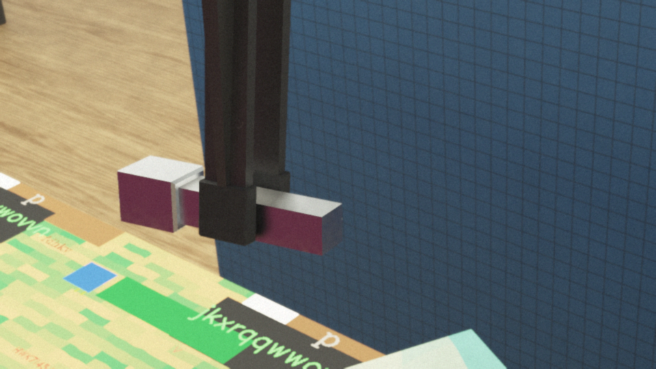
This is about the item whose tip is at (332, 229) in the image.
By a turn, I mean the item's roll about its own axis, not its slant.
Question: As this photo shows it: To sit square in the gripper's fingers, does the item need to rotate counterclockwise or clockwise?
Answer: Clockwise
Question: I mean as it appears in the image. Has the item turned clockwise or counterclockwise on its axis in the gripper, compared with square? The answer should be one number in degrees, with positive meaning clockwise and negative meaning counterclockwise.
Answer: -5
